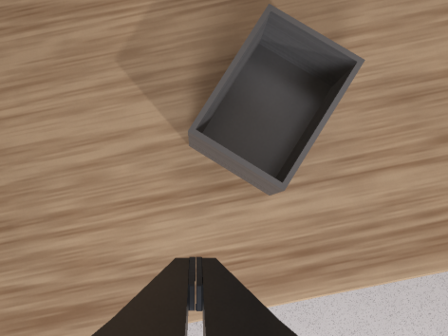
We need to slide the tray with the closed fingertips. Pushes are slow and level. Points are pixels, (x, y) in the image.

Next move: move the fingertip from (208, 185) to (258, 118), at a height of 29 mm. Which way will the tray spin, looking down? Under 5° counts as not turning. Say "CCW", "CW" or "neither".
neither
